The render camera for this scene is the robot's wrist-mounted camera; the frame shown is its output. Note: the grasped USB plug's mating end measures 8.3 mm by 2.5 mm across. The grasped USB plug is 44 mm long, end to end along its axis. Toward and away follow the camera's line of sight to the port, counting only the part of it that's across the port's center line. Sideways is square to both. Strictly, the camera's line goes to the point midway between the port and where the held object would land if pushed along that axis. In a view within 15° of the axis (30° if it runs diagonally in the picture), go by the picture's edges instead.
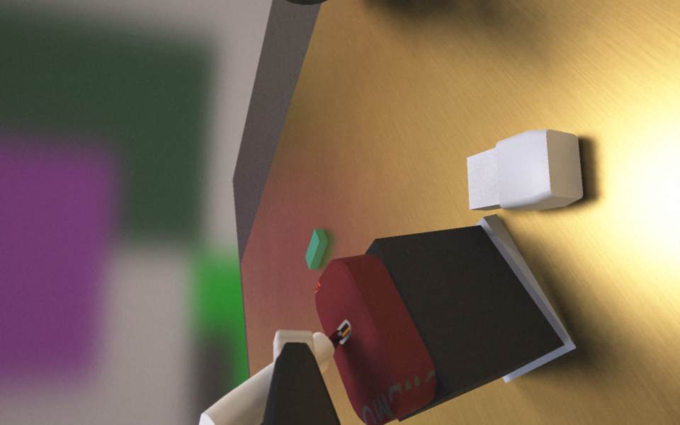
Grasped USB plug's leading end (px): (336, 339)
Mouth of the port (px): (343, 332)
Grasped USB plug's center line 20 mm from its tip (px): (288, 375)
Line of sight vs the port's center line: 62.5 degrees
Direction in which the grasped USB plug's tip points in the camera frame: [0.64, -0.25, 0.73]
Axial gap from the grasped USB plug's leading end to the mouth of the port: 0.20 cm
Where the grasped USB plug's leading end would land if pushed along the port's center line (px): (342, 337)

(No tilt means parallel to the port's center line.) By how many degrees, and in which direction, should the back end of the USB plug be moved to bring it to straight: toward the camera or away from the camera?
13.5°, away from the camera

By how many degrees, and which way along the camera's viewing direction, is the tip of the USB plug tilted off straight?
13.5° away from the camera

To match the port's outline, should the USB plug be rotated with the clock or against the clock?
with

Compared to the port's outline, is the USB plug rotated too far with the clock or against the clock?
against

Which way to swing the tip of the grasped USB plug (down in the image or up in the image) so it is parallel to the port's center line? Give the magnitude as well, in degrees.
16.6 degrees down

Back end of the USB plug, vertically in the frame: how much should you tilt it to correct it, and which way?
16.6°, up

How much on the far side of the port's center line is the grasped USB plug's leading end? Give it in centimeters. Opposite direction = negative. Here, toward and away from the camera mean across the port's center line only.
+0.16

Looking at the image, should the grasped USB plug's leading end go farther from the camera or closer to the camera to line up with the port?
Closer
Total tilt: 21.2 degrees
